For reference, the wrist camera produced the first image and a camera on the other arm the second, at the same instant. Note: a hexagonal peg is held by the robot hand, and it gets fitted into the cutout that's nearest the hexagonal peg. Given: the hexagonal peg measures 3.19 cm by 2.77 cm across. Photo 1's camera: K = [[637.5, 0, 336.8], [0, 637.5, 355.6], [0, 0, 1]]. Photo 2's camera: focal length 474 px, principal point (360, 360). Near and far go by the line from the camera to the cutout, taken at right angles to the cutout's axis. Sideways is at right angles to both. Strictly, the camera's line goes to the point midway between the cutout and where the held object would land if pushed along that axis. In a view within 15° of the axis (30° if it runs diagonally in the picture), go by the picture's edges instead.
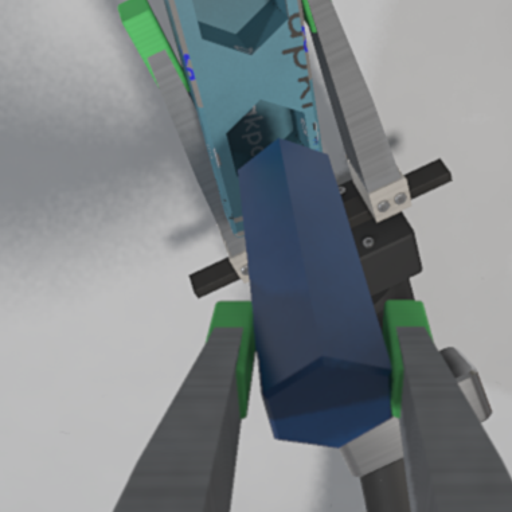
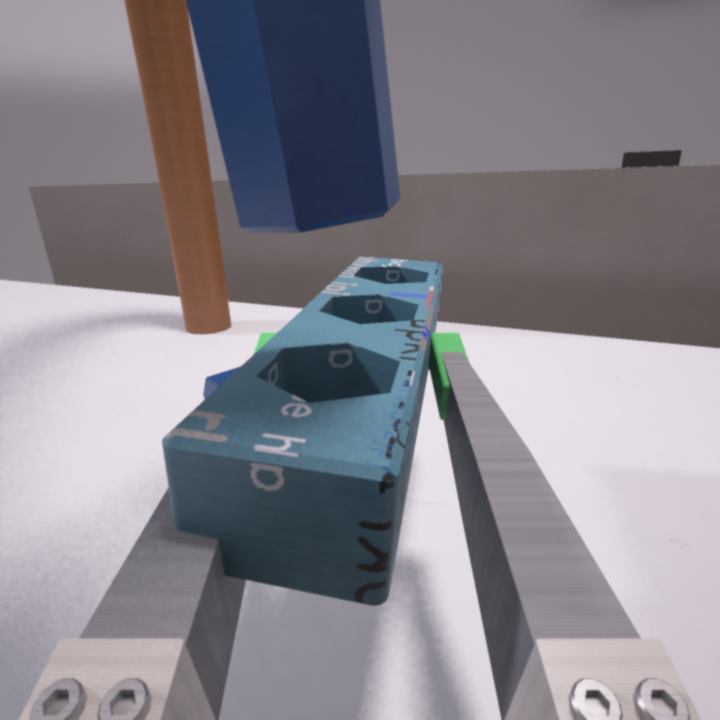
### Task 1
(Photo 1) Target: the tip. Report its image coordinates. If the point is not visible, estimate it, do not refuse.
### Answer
(286, 183)
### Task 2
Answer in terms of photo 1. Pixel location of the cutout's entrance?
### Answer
(270, 145)
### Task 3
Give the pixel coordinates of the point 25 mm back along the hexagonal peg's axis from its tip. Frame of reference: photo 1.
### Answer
(296, 229)
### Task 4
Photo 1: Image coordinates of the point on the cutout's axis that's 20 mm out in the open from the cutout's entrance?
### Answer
(285, 170)
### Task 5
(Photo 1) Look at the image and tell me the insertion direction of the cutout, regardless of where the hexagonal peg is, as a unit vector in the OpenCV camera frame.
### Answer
[-0.32, -0.64, 0.70]
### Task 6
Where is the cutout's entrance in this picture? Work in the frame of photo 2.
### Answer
(331, 368)
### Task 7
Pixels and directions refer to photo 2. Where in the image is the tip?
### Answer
(324, 218)
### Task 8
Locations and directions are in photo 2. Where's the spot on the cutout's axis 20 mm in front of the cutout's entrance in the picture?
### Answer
(332, 276)
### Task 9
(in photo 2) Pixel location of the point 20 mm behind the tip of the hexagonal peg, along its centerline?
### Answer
(304, 101)
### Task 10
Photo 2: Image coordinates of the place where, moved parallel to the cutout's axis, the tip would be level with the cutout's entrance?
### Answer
(323, 364)
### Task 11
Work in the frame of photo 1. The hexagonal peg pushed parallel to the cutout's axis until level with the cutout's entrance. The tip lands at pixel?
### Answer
(263, 143)
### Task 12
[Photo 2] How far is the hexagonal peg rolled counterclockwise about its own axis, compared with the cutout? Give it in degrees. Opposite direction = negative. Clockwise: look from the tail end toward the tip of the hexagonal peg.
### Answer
0
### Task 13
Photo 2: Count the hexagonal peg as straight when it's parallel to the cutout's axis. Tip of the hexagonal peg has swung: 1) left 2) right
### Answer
2
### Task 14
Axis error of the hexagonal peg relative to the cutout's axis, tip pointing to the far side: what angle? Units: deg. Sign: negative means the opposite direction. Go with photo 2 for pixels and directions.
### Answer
0
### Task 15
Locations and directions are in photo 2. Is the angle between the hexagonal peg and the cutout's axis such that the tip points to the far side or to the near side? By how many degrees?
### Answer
0°
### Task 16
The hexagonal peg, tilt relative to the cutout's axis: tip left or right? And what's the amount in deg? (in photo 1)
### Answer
right, 10°
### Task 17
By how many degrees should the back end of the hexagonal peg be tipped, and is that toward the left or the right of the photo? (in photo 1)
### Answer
10°, toward the right.
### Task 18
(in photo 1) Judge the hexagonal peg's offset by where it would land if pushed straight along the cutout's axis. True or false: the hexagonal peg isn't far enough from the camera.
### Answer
True
